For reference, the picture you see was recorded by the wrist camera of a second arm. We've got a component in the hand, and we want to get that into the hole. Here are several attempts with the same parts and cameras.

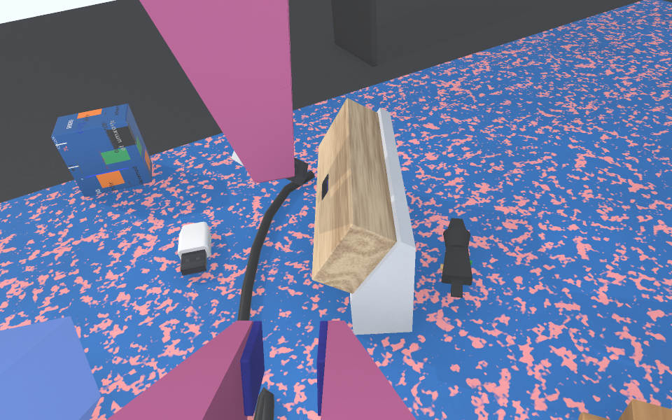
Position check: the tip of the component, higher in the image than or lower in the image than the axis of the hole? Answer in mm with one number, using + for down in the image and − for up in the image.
-1.6
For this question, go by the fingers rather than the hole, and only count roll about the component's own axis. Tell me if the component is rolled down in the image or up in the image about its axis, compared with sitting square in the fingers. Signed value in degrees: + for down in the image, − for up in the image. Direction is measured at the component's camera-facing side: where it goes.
7
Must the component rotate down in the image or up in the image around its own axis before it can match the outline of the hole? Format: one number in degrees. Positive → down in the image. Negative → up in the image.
-1
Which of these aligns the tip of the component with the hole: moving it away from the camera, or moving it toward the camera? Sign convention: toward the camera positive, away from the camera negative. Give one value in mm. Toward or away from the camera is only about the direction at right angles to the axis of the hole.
-1.0
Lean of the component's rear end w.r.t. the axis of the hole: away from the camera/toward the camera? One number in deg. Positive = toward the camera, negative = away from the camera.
-2
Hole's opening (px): (325, 186)
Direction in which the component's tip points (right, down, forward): [0.89, 0.37, 0.27]

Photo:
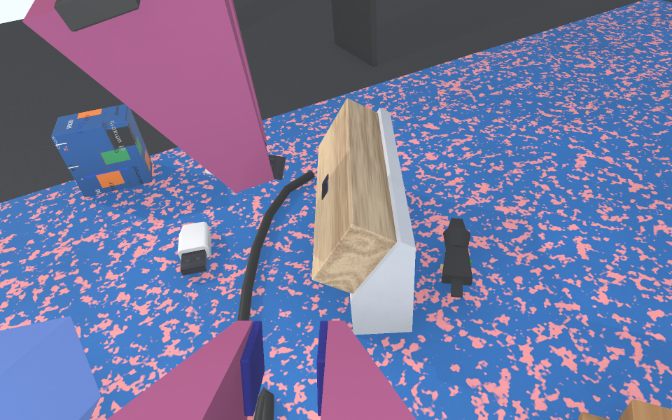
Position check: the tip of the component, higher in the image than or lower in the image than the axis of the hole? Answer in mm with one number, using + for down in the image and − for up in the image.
-0.5
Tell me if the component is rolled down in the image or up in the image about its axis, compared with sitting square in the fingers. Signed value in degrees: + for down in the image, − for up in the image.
-4
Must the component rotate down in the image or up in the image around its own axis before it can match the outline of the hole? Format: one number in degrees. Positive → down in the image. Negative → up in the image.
0
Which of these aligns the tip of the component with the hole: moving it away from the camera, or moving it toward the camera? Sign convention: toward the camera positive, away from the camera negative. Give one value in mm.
-2.7
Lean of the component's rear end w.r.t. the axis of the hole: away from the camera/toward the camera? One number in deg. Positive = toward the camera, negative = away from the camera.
-13
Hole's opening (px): (325, 186)
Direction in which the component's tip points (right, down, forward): [0.99, 0.13, 0.08]

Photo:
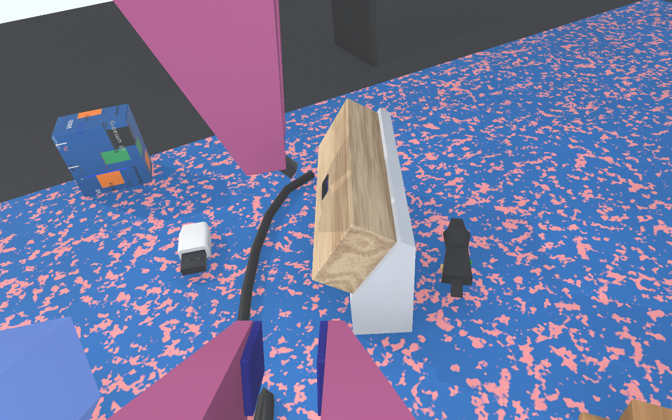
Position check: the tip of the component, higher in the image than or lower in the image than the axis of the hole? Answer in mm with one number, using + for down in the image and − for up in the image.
-1.3
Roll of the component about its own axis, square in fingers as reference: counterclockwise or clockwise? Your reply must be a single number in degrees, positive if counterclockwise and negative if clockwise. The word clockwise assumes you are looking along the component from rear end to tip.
13
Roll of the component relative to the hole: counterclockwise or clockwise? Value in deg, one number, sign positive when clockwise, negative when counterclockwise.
-15
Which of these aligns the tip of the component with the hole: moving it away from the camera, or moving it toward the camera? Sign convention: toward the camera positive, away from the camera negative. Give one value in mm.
2.0
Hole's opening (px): (325, 186)
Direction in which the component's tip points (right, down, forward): [0.78, 0.55, 0.29]

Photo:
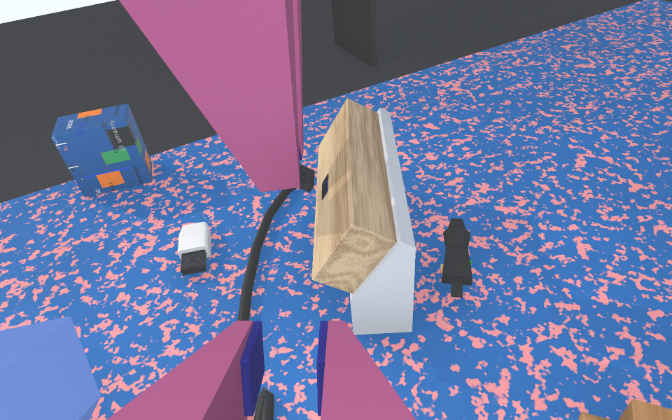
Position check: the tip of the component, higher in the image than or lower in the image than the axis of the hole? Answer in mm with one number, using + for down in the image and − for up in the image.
0.0
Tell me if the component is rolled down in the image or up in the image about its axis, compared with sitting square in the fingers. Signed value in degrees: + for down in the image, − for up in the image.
0
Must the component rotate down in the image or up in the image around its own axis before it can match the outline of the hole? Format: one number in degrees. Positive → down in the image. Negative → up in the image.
0
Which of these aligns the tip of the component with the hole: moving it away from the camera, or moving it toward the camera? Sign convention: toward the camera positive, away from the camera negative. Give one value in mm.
0.0
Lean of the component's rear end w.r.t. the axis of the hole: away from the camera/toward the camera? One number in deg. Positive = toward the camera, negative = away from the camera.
0
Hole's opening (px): (325, 186)
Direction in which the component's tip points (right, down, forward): [0.88, 0.35, 0.31]

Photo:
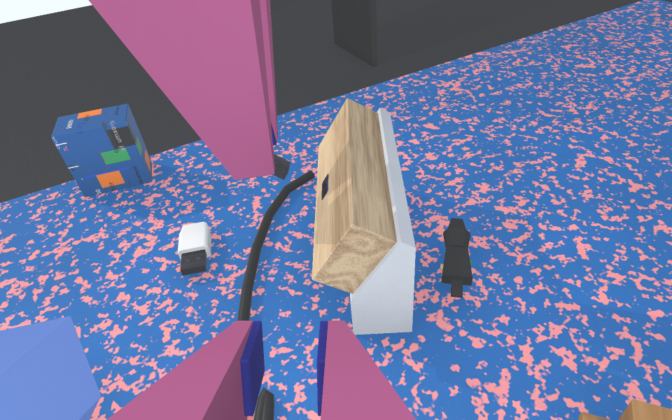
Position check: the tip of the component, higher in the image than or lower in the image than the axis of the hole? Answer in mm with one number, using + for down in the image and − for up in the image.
0.0
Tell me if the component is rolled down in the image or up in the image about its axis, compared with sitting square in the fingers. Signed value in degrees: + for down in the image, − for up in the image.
-11
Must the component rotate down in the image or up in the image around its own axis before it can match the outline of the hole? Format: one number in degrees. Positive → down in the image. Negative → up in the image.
11
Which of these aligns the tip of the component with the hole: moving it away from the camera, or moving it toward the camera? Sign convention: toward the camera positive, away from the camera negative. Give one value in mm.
0.0
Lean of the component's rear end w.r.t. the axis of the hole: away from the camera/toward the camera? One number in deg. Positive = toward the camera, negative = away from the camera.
-5
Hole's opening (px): (325, 186)
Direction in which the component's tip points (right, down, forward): [0.88, 0.42, 0.24]

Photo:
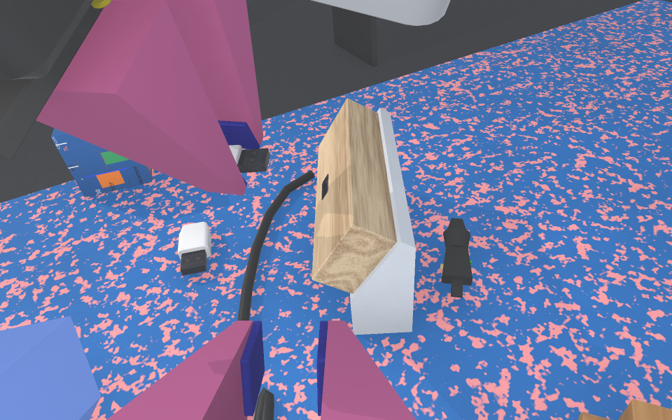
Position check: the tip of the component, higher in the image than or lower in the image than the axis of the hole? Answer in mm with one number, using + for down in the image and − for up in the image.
-1.3
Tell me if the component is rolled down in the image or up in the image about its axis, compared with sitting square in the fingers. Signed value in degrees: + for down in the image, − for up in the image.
-23
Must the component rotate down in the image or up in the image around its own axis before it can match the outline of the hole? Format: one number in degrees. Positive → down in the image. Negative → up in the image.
-1
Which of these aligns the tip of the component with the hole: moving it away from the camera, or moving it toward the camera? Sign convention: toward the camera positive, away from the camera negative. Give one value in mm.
-0.8
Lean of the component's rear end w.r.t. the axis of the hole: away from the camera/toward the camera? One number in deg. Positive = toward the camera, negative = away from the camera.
-21
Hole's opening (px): (325, 186)
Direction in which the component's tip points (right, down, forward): [1.00, -0.06, -0.06]

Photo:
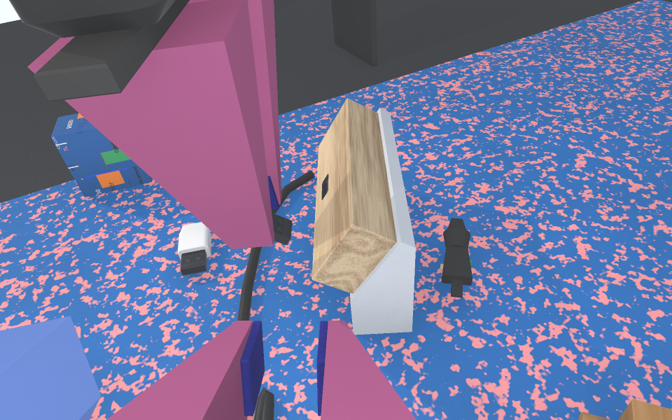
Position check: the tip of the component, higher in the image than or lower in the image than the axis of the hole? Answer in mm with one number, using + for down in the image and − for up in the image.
24.8
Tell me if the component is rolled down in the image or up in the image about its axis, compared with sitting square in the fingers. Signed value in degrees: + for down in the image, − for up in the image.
-5
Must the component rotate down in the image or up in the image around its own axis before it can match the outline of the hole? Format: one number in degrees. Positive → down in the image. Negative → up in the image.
2
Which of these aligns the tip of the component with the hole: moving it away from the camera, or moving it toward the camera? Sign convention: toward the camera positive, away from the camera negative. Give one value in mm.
-9.8
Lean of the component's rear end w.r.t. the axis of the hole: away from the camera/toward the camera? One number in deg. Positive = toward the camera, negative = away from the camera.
0
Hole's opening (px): (325, 186)
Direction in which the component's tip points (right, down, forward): [0.88, 0.35, 0.31]

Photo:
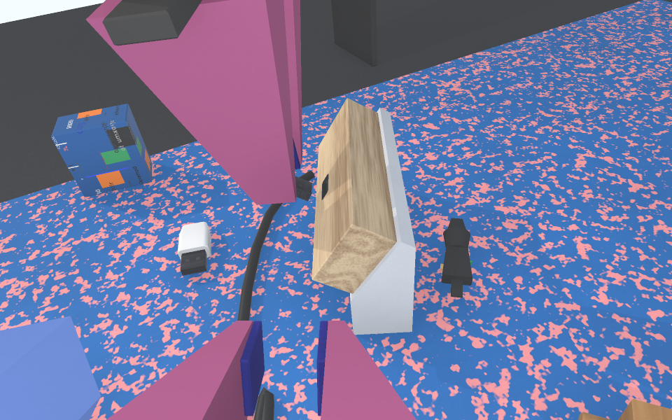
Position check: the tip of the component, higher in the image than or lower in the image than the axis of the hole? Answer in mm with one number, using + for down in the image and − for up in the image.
4.8
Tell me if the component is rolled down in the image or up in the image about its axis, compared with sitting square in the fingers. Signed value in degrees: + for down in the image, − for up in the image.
-19
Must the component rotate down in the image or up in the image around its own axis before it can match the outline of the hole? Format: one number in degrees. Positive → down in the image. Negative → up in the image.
13
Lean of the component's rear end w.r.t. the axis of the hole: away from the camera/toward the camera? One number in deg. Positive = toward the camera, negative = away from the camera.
-6
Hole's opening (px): (325, 186)
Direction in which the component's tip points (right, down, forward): [0.91, 0.36, 0.22]
